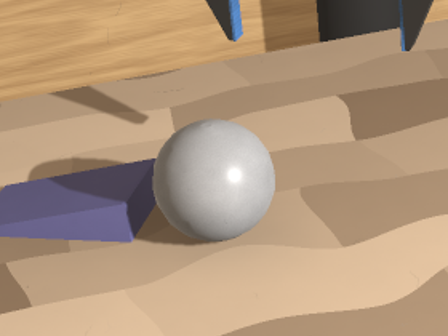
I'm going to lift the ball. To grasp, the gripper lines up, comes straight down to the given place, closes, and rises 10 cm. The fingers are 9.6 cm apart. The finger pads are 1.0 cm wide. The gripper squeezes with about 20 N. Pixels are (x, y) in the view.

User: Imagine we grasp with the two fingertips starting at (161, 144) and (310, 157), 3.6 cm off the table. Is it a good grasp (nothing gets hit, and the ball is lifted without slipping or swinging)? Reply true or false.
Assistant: false
